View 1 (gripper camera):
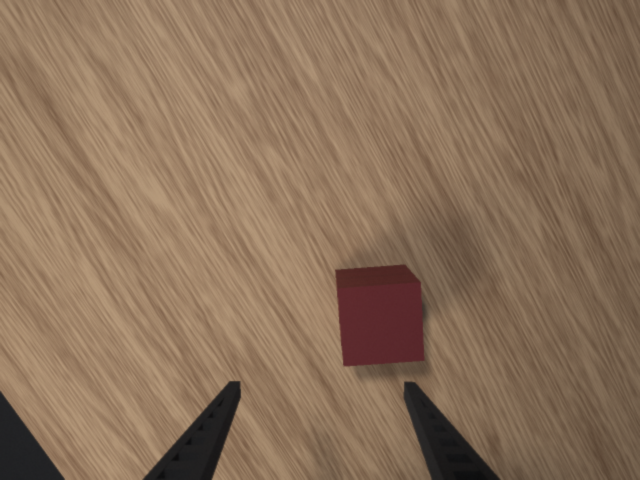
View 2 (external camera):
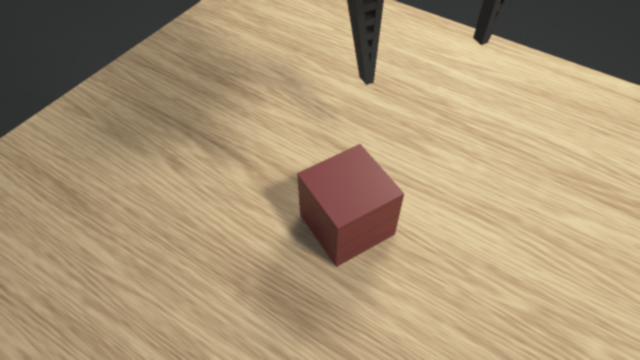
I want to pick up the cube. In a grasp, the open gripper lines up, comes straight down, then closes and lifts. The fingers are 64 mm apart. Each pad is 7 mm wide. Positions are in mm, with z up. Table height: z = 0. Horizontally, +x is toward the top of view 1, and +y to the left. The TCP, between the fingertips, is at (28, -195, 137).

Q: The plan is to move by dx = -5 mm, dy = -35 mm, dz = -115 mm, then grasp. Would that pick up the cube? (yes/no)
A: yes

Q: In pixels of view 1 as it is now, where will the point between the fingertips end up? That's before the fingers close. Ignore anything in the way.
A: (375, 310)

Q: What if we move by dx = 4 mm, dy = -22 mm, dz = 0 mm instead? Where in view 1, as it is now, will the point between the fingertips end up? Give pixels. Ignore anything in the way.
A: (378, 380)

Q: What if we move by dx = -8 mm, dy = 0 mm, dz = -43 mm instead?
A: (322, 360)

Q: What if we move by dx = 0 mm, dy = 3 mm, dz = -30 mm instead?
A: (315, 358)

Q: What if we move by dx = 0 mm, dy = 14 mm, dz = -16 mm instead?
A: (289, 370)
